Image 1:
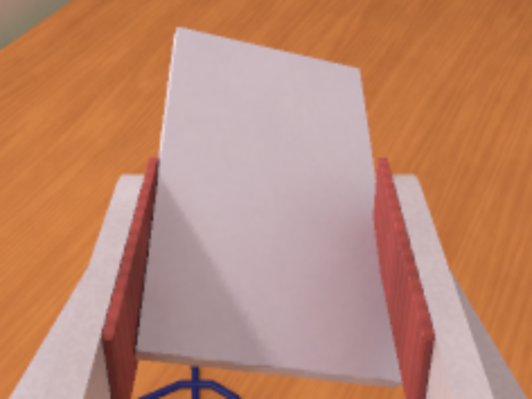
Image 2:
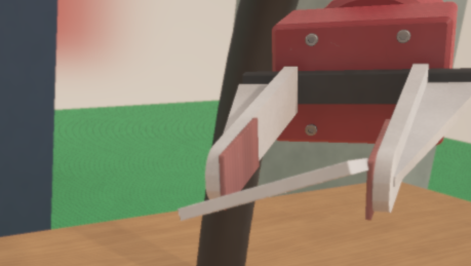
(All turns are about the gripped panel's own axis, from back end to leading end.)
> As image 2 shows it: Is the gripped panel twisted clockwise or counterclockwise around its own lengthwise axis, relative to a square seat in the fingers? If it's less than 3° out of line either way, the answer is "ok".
counterclockwise
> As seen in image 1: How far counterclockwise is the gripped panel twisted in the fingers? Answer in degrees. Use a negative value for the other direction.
-19
